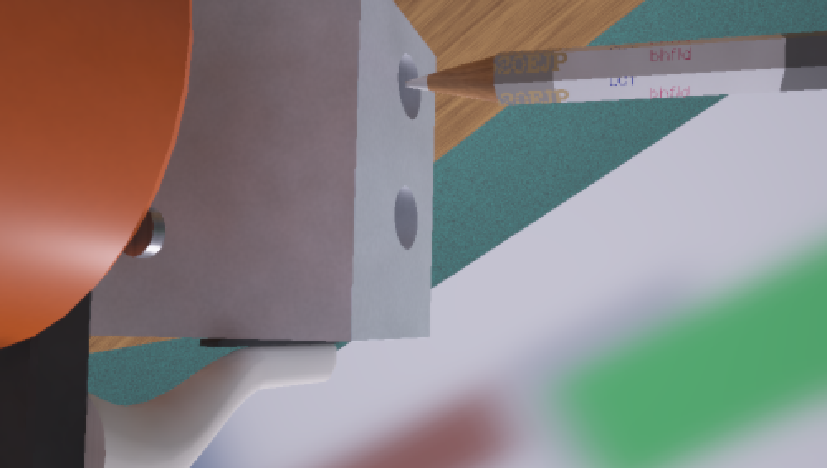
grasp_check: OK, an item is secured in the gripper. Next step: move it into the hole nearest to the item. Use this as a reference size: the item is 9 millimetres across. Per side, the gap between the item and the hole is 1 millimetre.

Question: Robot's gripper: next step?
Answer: Shift the item 0.2 cm away from the camera. Then slide it straight in.
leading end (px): [406, 84]
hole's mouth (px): [409, 87]
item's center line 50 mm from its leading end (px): [702, 67]
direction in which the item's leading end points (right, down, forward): [-0.98, -0.01, 0.19]
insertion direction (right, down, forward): [-0.98, -0.01, 0.19]
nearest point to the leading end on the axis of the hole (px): [410, 87]
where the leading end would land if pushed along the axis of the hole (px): [405, 84]
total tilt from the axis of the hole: 0 degrees
